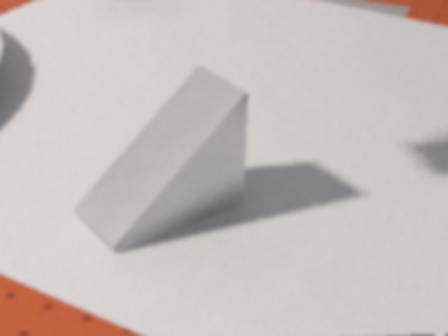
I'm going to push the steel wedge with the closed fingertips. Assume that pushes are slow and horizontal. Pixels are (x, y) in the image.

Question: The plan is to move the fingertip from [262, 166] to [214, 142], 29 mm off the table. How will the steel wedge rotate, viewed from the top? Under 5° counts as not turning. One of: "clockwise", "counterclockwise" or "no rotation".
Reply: counterclockwise
